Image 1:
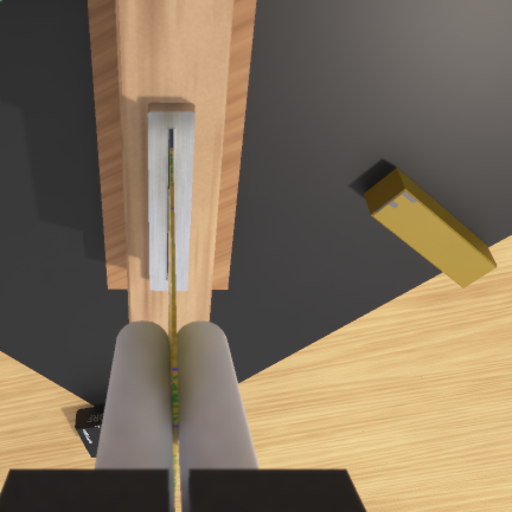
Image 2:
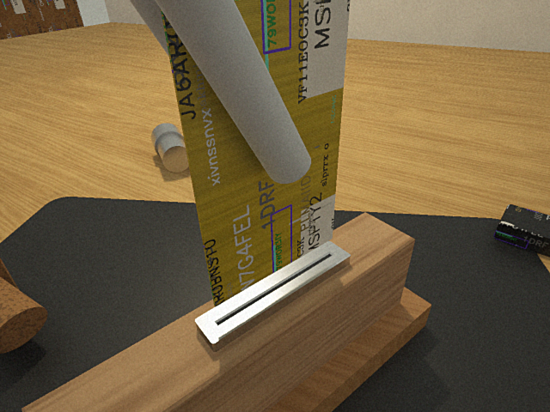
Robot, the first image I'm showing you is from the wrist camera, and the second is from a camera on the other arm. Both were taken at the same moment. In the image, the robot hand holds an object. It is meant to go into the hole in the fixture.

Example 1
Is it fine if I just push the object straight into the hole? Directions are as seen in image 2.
Yes. It's lined up and straight, so guide it straight in.
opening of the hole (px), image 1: (170, 211)
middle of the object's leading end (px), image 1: (170, 228)
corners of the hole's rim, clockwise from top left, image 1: (168, 133), (173, 133), (171, 276), (166, 276)
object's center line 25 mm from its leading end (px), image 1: (170, 289)
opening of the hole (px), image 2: (279, 284)
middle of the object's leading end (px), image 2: (279, 269)
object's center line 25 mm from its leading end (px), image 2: (277, 212)
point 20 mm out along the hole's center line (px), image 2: (278, 243)
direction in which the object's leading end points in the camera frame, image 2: [0.04, 0.83, 0.56]
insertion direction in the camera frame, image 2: [0.04, 0.83, 0.56]
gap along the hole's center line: 8 mm
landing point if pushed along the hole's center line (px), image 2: (279, 284)
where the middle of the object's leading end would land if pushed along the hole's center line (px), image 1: (170, 211)
